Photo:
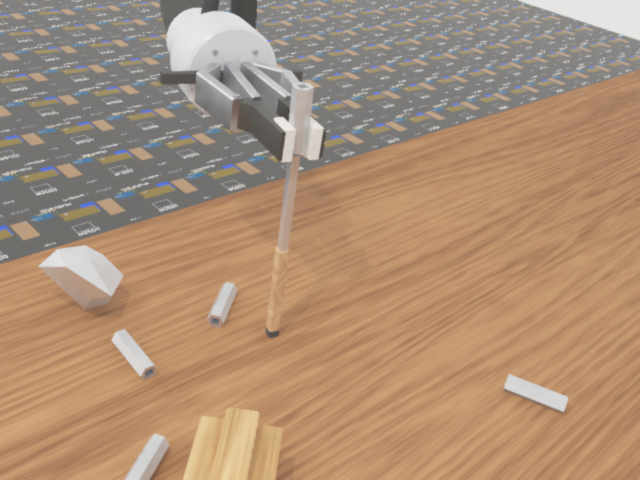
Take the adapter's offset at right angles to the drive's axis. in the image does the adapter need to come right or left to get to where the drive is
left
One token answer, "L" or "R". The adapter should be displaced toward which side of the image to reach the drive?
L
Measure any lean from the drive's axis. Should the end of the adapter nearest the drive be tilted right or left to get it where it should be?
left
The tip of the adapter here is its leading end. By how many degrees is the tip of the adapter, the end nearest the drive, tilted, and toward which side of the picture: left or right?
2° to the right
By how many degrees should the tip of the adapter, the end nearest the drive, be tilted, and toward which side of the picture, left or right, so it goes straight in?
2° to the left
